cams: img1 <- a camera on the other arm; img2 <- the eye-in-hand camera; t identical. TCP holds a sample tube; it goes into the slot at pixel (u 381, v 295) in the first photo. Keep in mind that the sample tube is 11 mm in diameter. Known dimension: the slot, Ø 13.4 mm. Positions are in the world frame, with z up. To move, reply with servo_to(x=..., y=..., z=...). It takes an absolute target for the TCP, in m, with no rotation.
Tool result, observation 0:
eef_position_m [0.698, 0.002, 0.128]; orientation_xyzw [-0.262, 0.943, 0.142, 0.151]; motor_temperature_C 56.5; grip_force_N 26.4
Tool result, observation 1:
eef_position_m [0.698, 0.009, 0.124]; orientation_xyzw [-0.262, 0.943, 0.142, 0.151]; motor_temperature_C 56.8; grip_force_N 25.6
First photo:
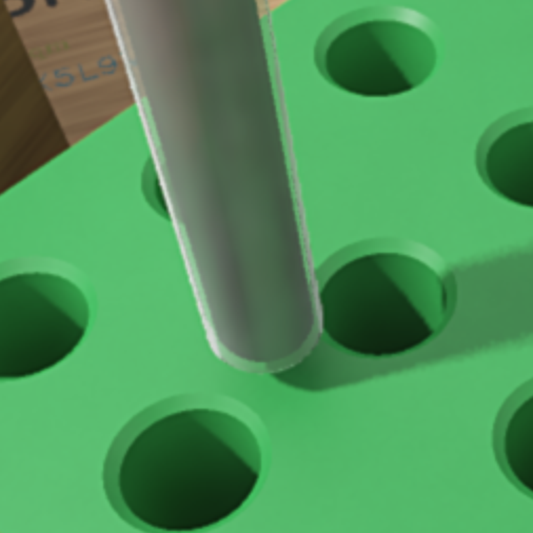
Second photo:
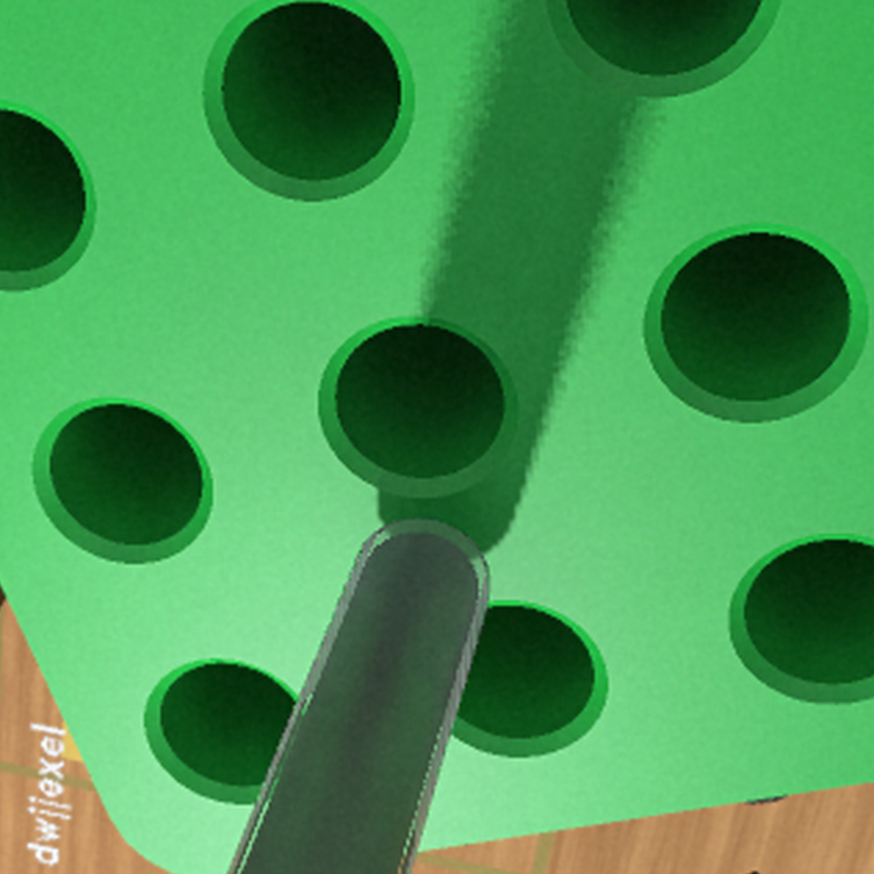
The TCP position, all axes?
[0.698, 0.009, 0.124]
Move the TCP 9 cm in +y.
servo_to(x=0.698, y=0.099, z=0.124)
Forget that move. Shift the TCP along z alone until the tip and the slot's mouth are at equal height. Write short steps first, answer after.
Now at [0.698, 0.009, 0.124]
Move by [0.000, 0.000, -0.004]
x: 0.698 + 0.000 = 0.698
y: 0.009 + 0.000 = 0.009
z: 0.124 - 0.004 = 0.120
Answer: servo_to(x=0.698, y=0.009, z=0.120)
